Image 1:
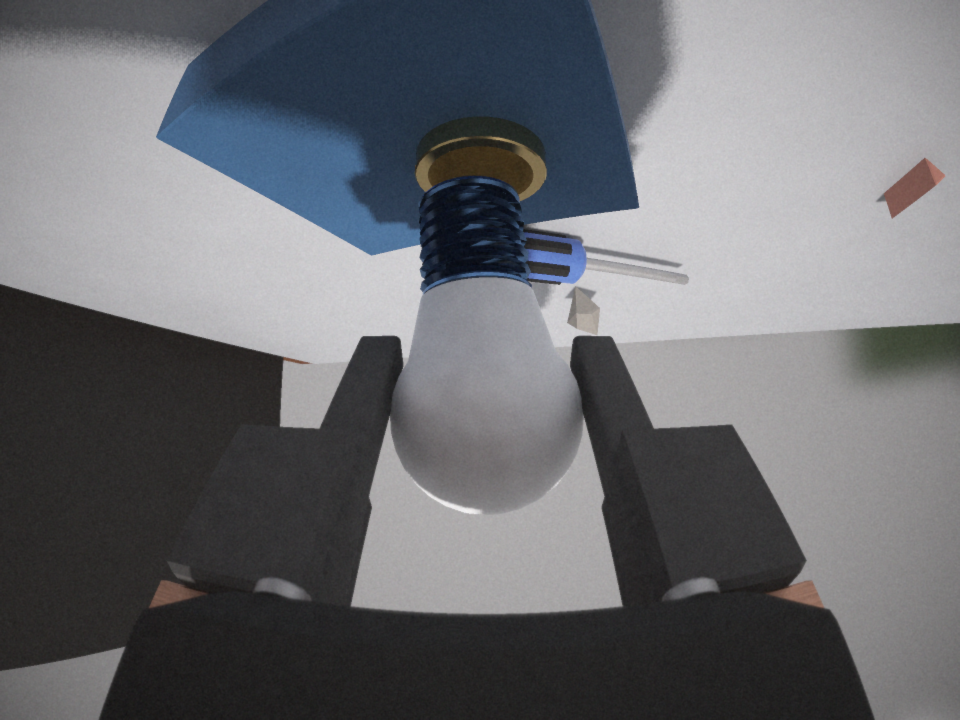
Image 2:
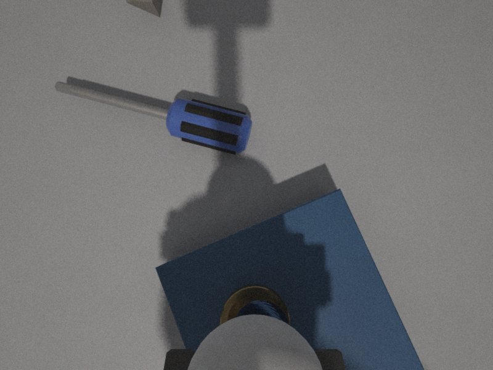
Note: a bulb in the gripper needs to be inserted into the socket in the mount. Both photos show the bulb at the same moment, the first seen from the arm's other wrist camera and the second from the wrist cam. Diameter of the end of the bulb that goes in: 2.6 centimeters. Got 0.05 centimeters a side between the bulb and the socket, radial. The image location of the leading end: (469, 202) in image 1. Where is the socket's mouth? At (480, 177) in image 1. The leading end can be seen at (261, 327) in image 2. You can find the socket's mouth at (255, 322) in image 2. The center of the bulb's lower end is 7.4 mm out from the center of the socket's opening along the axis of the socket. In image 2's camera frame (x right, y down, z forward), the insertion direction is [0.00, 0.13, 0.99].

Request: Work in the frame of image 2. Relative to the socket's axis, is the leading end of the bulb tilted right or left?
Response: Right
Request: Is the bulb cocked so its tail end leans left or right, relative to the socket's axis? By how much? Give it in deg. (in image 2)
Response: 5 deg left
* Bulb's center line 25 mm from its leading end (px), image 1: (476, 294)
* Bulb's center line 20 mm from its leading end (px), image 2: (259, 345)
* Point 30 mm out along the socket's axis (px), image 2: (257, 346)
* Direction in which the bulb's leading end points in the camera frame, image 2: [0.08, 0.10, 0.99]
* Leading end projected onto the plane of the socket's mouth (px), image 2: (260, 322)
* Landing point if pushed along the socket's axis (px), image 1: (469, 177)
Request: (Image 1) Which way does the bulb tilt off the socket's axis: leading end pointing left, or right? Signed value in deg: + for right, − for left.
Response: -5
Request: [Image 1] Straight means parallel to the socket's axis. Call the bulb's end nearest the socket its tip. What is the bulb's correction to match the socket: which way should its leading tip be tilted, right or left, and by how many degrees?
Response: Right, 5 degrees
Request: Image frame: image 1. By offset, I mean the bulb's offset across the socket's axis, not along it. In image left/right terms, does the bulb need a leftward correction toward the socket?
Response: No
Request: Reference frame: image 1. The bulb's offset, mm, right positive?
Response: -3 mm
